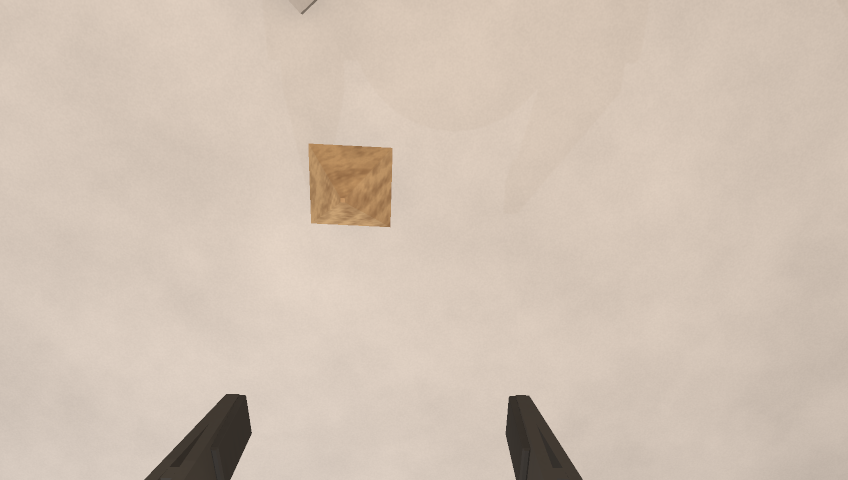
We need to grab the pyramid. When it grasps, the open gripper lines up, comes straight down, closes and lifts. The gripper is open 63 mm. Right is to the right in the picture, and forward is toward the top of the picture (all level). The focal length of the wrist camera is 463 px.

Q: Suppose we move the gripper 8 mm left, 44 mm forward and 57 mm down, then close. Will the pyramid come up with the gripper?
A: No

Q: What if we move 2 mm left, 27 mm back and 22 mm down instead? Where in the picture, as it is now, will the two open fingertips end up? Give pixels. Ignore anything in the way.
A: (277, 435) and (481, 436)

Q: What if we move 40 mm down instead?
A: (292, 327) and (485, 328)

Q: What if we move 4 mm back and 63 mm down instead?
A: (309, 303) and (477, 304)

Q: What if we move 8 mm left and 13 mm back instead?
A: (224, 454) and (472, 454)

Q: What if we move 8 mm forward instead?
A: (245, 387) and (508, 388)
